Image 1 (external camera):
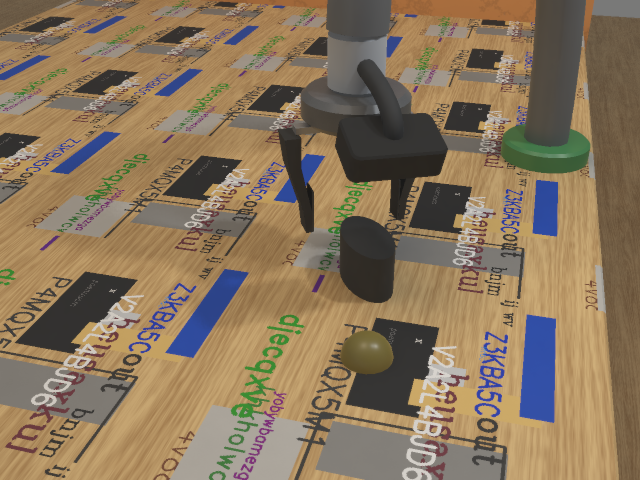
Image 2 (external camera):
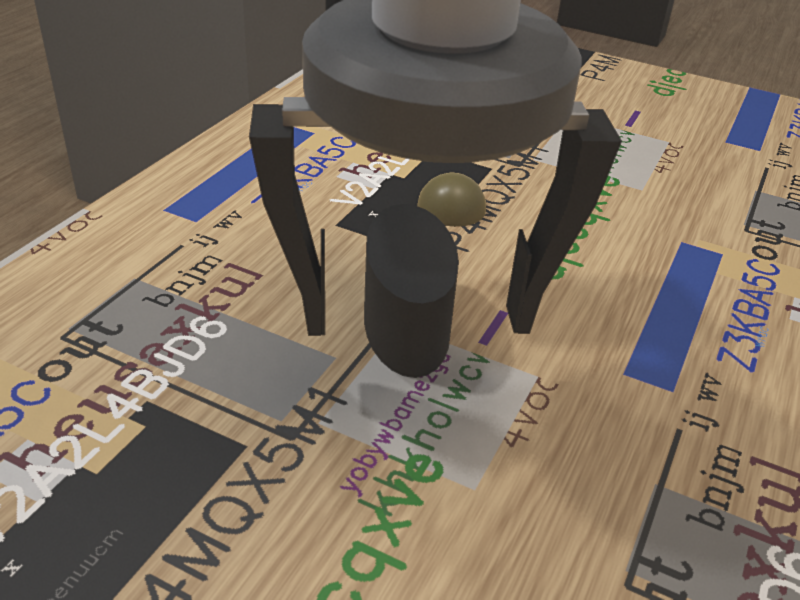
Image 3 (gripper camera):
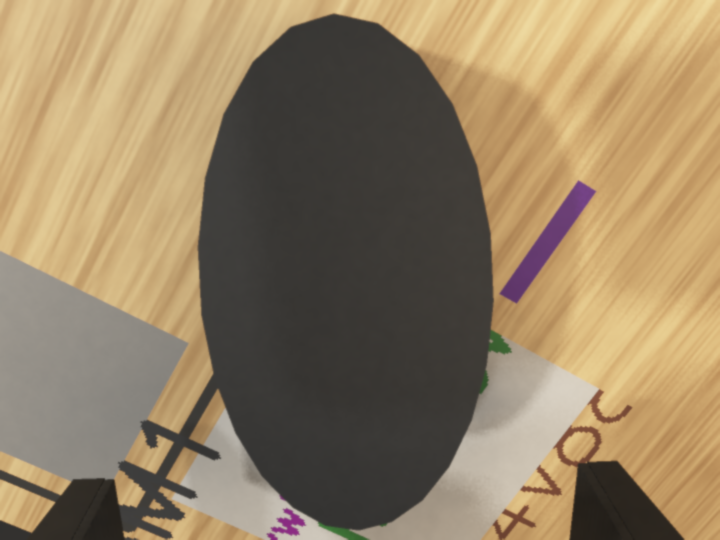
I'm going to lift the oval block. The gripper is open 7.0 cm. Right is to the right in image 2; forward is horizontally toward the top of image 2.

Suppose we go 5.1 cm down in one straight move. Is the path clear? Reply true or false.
false
